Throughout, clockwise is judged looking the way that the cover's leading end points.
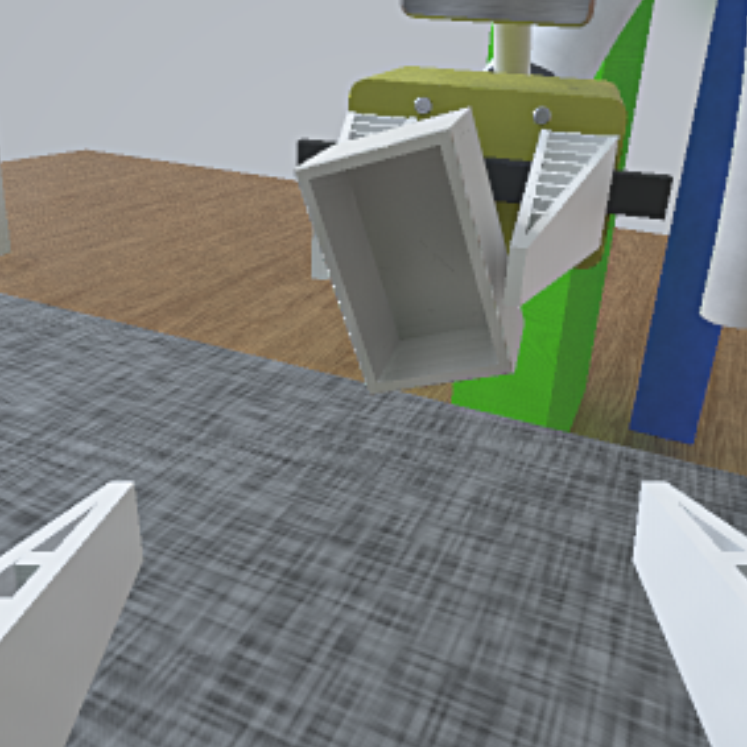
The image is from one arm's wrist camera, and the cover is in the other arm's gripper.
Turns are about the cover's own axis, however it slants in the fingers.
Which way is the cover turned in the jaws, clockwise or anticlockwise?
clockwise
